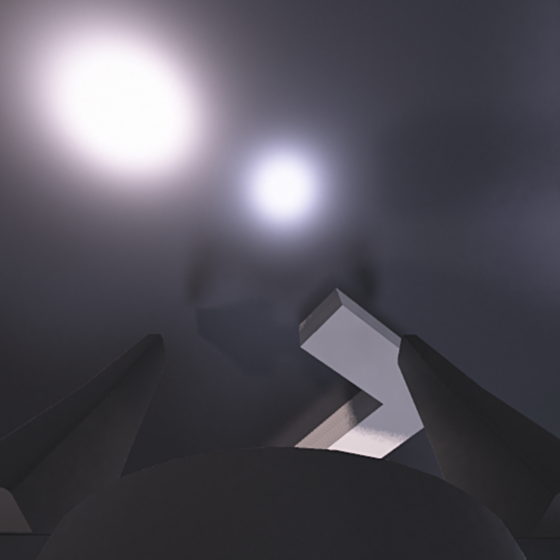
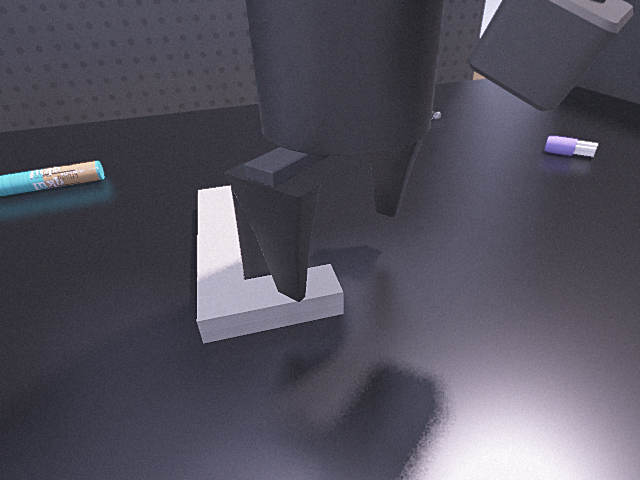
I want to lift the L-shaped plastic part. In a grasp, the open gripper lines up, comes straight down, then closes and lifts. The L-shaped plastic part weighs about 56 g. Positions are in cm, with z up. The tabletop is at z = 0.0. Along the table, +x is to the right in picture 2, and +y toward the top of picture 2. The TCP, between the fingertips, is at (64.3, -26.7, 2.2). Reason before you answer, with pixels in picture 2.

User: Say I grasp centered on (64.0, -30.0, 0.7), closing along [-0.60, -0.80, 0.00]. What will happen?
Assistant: Open fingertips: (286, 374) and (385, 269)
Their height above the table: 0.7 cm
Way in: clear.
The fingers overlap it by 0.8 cm from their tips.
They only catch its edge, so the first finger pushes it aside.
Answer: A finger catches its edge, and pushes it aside.
